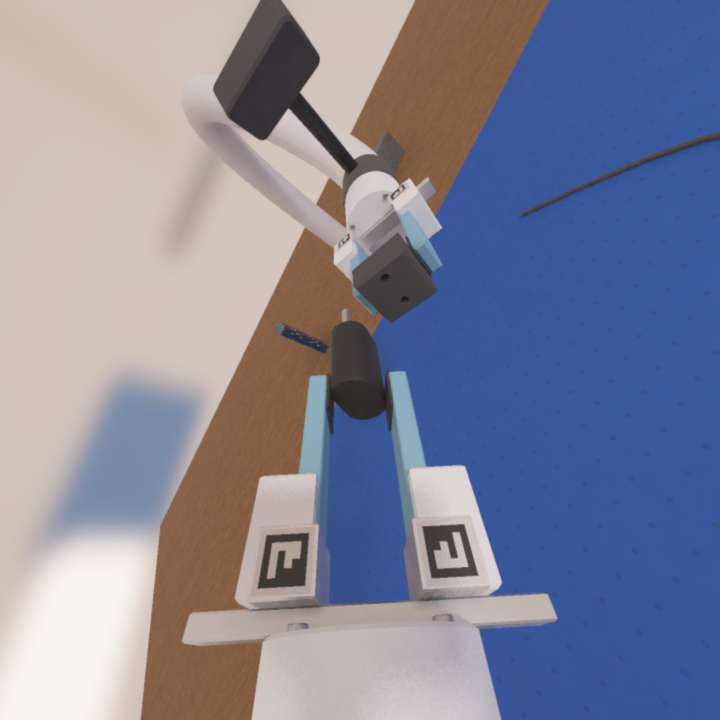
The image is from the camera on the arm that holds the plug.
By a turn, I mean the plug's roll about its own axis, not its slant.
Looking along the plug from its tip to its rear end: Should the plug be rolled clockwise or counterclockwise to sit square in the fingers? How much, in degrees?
counterclockwise, 25 degrees
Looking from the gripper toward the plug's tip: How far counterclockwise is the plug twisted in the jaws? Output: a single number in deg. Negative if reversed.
25
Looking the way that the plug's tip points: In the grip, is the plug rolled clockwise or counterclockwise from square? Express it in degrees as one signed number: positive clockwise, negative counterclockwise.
-25
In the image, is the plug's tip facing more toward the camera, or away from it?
away
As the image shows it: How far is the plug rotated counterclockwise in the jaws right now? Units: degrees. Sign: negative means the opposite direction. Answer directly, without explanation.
25
